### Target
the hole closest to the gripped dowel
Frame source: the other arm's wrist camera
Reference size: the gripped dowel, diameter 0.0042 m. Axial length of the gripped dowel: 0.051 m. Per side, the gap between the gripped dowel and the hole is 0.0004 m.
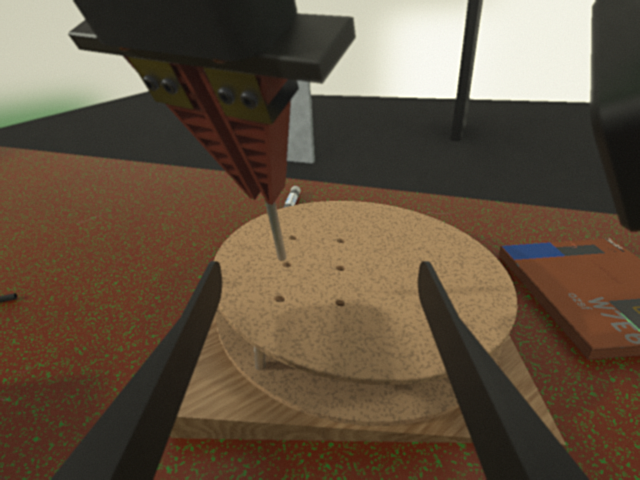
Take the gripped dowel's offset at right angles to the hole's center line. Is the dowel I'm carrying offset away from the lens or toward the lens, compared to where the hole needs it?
It's offset away from the lens.

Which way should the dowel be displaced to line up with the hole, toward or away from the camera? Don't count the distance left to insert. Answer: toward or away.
toward

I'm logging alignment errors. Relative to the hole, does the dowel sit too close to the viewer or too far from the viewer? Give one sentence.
It sits too far from the viewer.

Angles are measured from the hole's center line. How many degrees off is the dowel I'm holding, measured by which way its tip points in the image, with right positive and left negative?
10°

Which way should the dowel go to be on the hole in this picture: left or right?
left

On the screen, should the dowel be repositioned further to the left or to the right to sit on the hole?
It should be repositioned further to the left.
